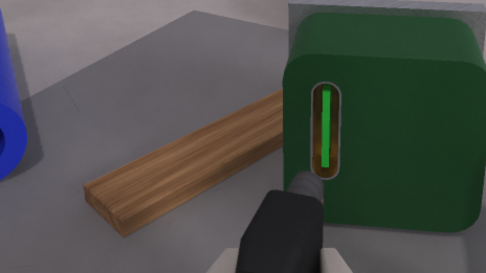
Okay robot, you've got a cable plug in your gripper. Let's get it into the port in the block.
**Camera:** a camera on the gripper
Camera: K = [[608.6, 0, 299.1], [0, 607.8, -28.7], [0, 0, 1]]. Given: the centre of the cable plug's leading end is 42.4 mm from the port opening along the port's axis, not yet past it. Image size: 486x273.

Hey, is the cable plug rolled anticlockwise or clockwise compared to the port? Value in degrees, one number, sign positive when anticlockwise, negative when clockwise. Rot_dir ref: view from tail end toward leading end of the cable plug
0
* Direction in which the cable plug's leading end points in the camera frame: [0.29, -0.25, 0.93]
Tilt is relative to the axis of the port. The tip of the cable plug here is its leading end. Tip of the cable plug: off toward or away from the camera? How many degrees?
Away, 2°
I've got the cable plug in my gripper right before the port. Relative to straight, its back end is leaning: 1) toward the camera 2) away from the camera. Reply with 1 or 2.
1
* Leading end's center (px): (307, 230)
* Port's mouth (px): (325, 131)
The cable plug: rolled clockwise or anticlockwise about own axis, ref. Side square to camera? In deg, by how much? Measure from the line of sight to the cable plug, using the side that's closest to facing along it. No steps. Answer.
Anticlockwise, 19 degrees
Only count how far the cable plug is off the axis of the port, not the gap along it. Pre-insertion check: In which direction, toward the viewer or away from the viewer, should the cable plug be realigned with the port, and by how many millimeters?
Toward the viewer, 1 mm
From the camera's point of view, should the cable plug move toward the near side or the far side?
Toward the near side.
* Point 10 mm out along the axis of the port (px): (322, 150)
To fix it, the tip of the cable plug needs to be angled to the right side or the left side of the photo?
It needs to be angled to the left side.
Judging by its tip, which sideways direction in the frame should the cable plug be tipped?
Left
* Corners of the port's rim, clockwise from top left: (313, 83), (339, 84), (337, 178), (312, 176)
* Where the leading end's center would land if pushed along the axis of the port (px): (322, 133)
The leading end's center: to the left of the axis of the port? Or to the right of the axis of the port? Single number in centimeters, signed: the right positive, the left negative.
-0.1
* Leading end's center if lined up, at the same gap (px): (311, 229)
